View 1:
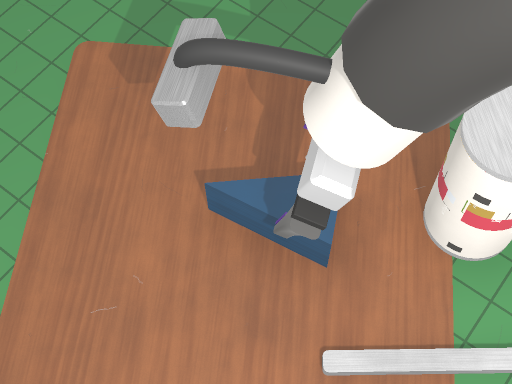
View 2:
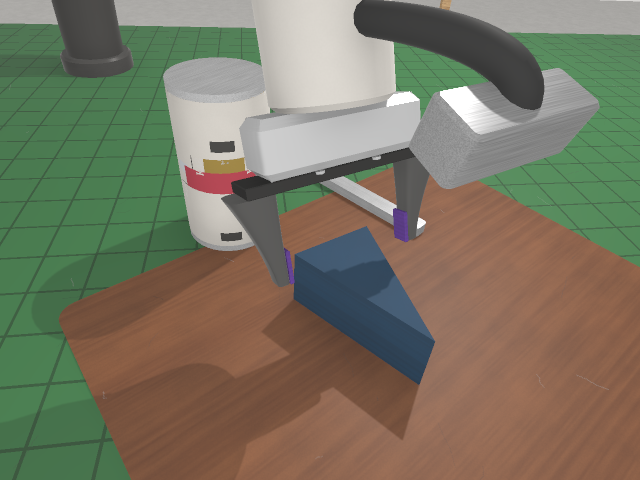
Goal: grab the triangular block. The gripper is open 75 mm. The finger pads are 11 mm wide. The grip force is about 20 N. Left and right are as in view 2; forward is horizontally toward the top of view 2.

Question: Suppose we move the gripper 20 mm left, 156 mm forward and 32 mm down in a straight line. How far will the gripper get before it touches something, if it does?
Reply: About 54 mm
